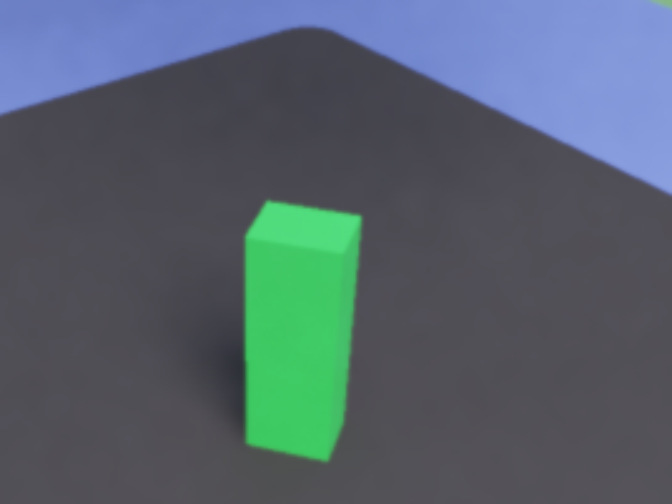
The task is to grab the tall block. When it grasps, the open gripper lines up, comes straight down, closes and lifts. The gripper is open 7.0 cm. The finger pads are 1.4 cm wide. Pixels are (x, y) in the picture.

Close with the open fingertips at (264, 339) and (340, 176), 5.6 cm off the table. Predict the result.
It's held firmly, and lifts cleanly.
